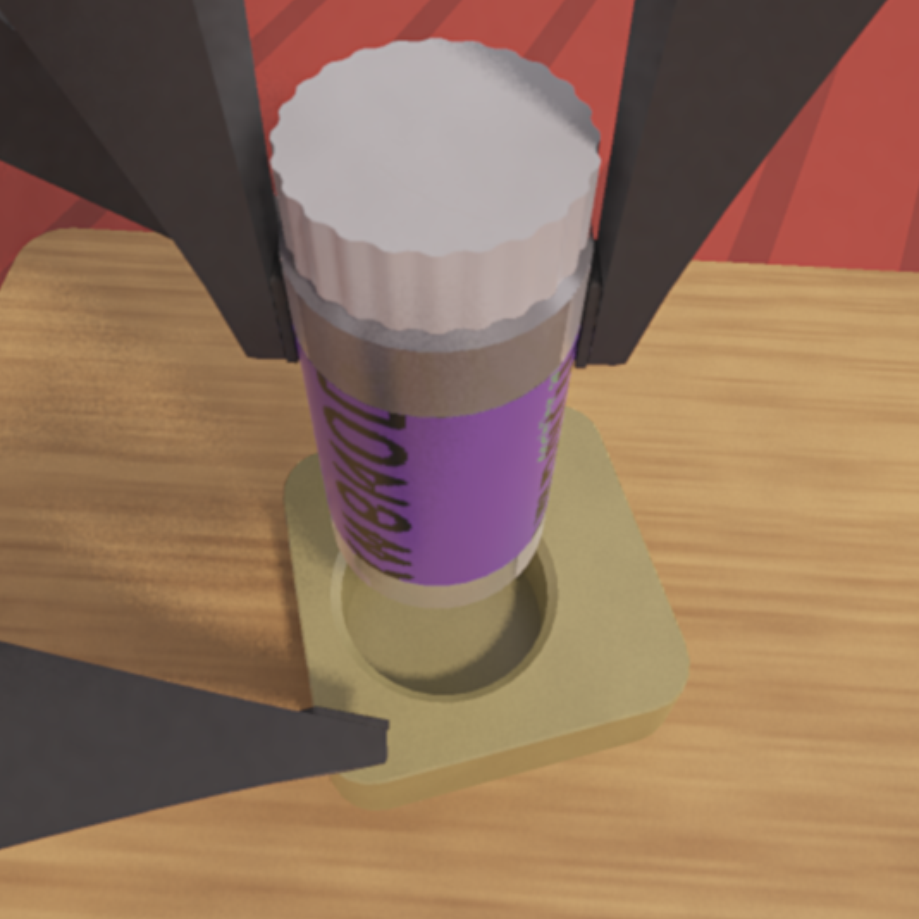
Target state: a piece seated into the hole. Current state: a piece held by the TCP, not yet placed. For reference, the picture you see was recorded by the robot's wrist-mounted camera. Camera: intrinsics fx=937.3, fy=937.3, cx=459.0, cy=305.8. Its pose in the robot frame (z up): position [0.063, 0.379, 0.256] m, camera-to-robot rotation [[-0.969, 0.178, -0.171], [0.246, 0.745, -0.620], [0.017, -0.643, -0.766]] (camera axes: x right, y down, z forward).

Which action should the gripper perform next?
It's lined up and straight, so push it straight in.
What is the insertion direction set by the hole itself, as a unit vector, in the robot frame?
[0.00, 0.00, -1.00]
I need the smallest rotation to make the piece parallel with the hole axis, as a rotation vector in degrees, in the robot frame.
[0, 0, 0]
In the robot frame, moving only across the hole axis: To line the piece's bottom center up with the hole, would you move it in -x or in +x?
-x
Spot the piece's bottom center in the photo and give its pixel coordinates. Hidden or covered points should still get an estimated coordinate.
[438, 510]
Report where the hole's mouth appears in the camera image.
[444, 584]
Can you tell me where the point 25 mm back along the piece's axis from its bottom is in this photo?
[437, 435]
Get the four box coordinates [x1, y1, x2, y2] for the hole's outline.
[340, 492, 548, 691]
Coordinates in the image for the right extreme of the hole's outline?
[548, 585]
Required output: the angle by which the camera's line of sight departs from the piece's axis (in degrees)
28
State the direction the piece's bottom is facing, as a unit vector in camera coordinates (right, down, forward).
[-0.01, 0.64, 0.77]
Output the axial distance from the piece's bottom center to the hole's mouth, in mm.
35.9
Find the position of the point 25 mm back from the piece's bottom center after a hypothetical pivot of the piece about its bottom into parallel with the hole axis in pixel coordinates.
[438, 435]
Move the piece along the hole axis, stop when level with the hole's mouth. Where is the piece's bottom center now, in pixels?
[438, 593]
